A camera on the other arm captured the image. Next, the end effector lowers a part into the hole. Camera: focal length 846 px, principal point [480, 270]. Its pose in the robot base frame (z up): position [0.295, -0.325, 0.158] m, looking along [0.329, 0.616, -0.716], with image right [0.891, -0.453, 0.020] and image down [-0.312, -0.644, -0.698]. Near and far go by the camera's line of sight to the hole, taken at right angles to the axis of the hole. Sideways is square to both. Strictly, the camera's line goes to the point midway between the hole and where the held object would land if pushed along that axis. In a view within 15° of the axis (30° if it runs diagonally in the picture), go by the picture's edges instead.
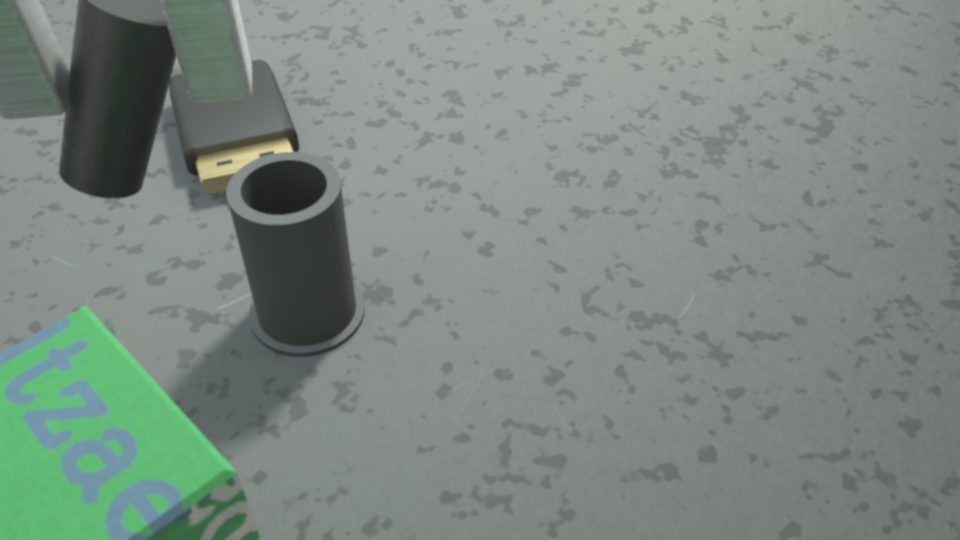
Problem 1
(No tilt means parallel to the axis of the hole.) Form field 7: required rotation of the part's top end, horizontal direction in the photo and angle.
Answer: Left, 25°
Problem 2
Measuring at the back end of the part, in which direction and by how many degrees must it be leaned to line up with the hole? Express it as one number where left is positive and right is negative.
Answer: +25°
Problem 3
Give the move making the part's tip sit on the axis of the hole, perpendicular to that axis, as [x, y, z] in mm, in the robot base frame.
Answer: [33.7, -12.8, 0.0]
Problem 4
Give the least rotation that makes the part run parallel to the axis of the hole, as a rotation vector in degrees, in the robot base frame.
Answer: [2, -25, 0]
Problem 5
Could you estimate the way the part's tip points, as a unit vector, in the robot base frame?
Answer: [-0.42, -0.04, -0.91]
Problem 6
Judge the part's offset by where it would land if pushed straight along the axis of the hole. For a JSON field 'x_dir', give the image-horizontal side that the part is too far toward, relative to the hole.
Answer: left
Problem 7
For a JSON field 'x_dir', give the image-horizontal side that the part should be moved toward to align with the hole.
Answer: right
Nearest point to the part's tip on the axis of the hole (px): [280, 167]
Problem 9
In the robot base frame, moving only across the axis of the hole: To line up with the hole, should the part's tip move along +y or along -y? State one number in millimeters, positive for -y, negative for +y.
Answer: 12.8
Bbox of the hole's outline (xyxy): [240, 160, 326, 215]
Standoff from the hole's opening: 5.1 mm
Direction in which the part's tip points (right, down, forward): [-0.37, 0.79, 0.49]
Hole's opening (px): [284, 186]
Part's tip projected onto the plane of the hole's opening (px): [109, 195]
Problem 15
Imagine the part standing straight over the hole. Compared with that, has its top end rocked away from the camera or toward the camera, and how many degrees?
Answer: Away from the camera, 4 degrees.
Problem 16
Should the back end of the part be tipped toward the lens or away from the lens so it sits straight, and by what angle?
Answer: Toward the lens, 4°
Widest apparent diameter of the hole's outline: 87 px
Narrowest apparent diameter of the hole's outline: 54 px
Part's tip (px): [101, 176]
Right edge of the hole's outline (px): [325, 176]
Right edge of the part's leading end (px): [142, 181]
